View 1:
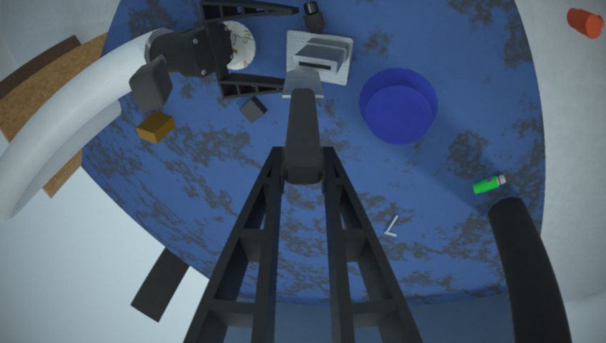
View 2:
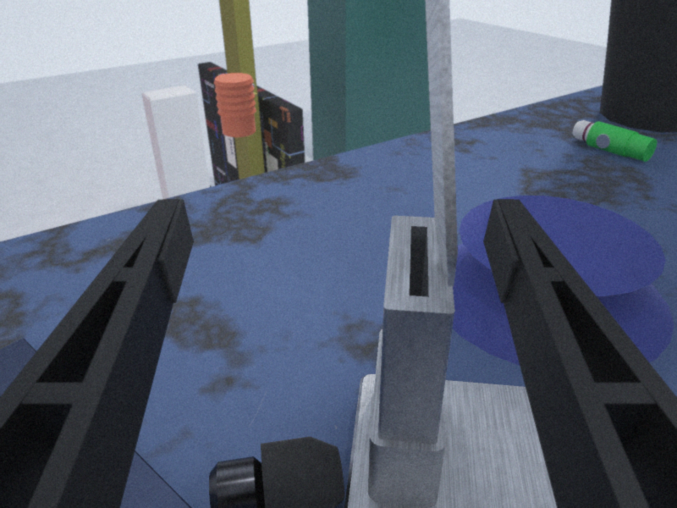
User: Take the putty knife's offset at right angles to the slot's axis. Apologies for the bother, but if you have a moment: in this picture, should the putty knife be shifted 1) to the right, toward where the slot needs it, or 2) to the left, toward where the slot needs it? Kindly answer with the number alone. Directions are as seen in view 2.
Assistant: 2
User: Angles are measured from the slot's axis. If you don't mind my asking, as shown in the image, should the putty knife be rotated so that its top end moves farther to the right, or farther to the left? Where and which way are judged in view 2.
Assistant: Its top end should move 7.8° farther to the right.
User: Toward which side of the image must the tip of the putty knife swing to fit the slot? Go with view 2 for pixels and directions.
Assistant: Left
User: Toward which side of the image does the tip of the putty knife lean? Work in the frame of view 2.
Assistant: Right
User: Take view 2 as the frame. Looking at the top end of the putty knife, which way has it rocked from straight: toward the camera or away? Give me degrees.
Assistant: Away from the camera, 16.7°
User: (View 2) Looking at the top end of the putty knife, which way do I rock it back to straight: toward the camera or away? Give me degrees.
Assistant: Toward the camera, 16.7°
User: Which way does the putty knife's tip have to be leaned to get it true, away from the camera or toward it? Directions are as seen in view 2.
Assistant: Away
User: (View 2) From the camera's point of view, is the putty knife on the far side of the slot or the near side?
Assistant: The near side
